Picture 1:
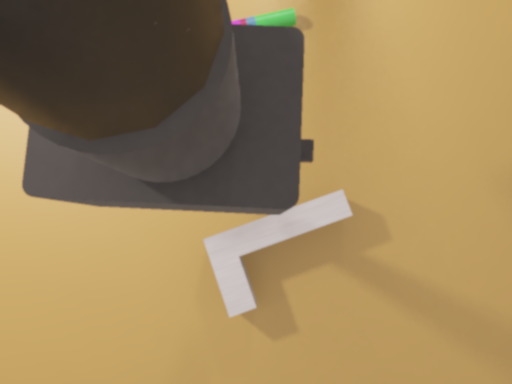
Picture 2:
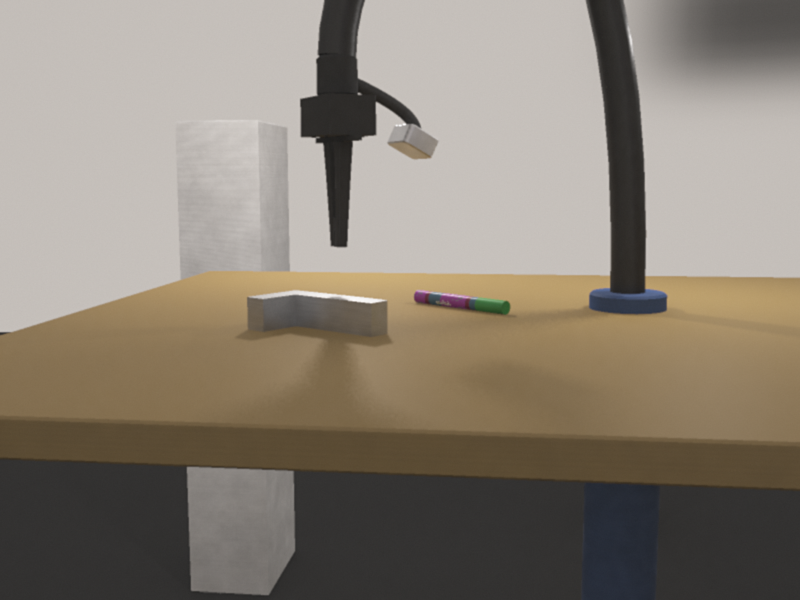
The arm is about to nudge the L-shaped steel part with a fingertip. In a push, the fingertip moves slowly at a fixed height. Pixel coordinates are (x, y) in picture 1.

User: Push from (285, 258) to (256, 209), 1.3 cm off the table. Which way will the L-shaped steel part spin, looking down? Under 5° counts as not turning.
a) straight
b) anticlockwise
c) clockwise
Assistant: b
